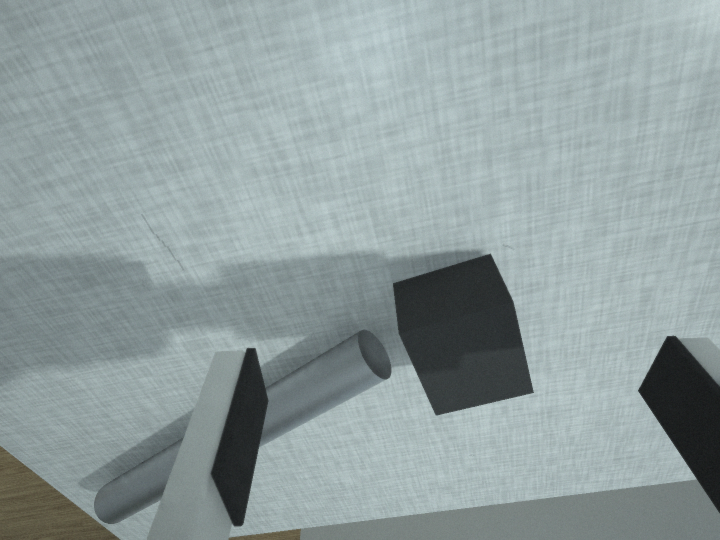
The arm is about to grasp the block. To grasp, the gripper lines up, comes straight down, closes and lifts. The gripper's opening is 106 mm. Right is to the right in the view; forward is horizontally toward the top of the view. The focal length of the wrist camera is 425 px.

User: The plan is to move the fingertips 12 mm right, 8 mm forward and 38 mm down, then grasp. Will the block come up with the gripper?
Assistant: No

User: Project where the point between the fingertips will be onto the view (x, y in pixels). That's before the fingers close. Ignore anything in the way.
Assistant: (471, 266)

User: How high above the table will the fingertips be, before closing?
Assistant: 12 mm

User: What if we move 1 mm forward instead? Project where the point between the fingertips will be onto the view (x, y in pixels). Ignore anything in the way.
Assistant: (455, 367)

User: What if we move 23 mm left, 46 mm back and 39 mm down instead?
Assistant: (366, 372)

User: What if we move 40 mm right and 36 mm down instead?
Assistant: (551, 287)

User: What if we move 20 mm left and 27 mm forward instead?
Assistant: (385, 292)

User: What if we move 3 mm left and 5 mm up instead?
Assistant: (446, 384)

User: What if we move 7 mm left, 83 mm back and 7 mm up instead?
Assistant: (412, 533)
